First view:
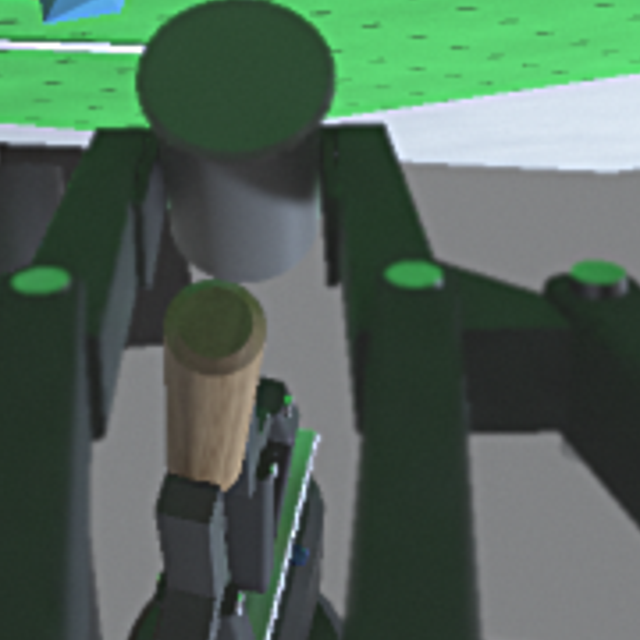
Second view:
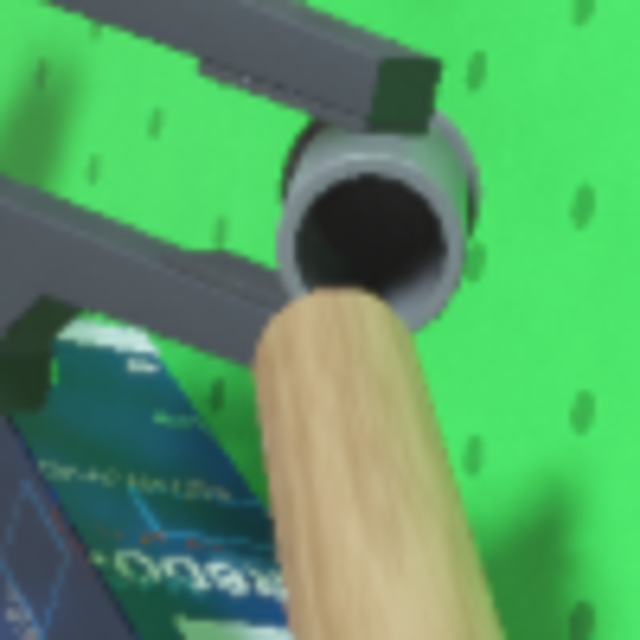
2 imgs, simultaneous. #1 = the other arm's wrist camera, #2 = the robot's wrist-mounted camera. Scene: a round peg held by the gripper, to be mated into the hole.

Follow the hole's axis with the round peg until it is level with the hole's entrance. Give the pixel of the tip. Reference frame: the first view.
(205, 228)
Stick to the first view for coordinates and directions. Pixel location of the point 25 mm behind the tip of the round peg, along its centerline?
(211, 374)
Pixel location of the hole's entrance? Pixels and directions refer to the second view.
(370, 250)
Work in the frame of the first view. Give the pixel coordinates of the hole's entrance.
(244, 218)
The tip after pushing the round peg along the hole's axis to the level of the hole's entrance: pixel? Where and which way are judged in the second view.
(348, 296)
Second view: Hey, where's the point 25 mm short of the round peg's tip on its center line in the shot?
(358, 471)
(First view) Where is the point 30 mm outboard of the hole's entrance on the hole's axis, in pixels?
(251, 327)
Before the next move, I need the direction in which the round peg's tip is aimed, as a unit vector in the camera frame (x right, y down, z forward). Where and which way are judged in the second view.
[-0.11, -0.46, 0.88]
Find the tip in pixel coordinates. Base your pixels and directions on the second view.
(334, 362)
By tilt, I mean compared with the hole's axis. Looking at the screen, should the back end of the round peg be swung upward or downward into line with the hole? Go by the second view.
upward
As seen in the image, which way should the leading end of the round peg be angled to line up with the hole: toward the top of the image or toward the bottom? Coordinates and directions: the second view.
bottom
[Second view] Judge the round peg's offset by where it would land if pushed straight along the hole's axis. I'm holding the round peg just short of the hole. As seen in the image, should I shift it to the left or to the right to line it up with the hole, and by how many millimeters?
To the right, 2.1 mm
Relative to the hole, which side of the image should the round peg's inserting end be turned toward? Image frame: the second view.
Right
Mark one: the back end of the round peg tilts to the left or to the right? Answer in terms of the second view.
right
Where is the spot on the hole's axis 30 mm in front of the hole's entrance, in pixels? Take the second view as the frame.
(357, 322)
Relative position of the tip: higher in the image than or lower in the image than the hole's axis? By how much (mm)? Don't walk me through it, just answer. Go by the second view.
4.3 mm lower
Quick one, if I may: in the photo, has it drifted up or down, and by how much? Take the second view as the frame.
Down, 4.3 mm
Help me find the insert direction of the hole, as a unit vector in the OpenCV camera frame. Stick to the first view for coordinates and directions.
[-0.01, -0.53, -0.85]
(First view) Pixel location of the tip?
(215, 322)
